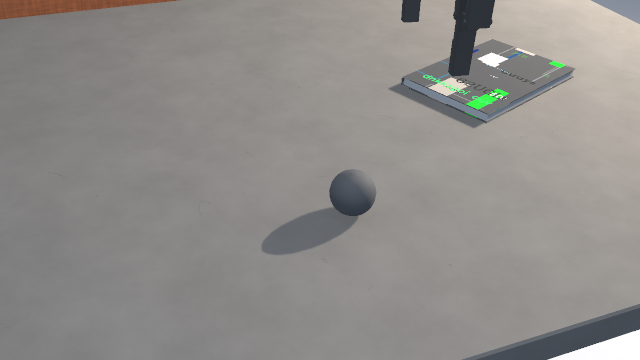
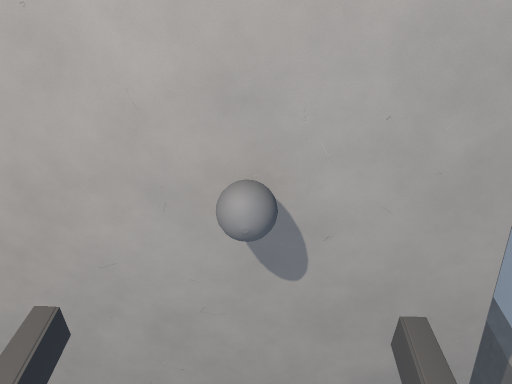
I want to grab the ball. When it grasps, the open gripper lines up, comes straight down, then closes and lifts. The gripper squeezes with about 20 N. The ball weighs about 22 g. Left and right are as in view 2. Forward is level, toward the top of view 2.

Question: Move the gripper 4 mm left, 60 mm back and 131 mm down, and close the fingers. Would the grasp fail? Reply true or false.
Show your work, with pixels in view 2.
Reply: Open fingertips: [168, 214] and [318, 217]
Their height above the table: 24 mm
Way in: clear.
The fingers overlap it by 17 mm from their tips.
Width at the pads: 39 mm
Once gripped, the pads press on it about 10° from head-on.
Weight: about 22 g
Center of mass: [246, 210], 2 mm horizontally from the middle of where it's gripped
The pads can hold that.
Answer: false
